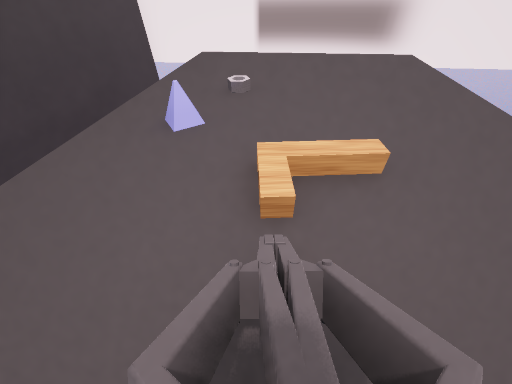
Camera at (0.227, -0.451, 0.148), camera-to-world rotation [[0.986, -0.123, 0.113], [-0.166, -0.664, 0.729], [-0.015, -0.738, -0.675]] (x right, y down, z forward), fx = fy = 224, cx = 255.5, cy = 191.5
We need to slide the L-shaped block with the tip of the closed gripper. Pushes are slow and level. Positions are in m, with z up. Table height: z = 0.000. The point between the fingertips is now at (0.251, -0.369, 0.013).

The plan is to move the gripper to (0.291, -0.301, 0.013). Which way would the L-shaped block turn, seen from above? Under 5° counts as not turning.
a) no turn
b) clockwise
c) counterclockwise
a

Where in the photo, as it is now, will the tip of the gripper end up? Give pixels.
(299, 183)

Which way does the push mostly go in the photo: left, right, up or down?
up

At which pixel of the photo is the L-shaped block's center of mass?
(306, 165)

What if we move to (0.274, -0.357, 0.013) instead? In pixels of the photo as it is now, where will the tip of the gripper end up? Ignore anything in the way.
(300, 234)

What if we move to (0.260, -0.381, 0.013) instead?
(291, 266)
